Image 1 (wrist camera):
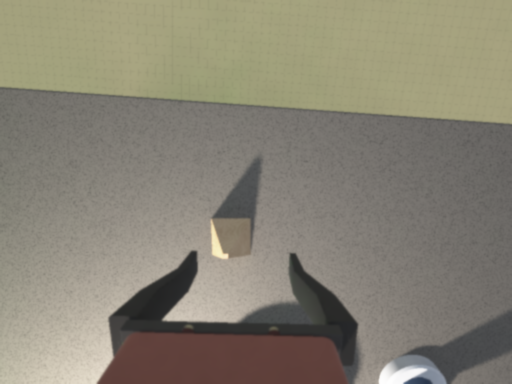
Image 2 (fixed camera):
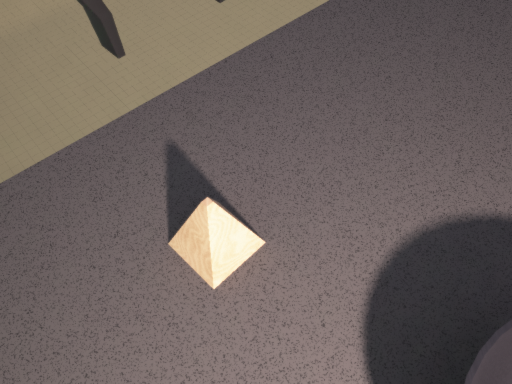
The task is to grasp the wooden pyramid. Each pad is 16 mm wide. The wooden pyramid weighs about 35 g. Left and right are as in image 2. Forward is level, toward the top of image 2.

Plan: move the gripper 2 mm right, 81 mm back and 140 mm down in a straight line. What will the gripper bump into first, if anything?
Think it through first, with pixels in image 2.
Path of the gripper's tip: (166, 21) to (195, 268)
Height above the table: 156 mm to 16 mm
After 139 mm, a finger hits the wooden pyramid at (234, 218).
Answer: The wooden pyramid
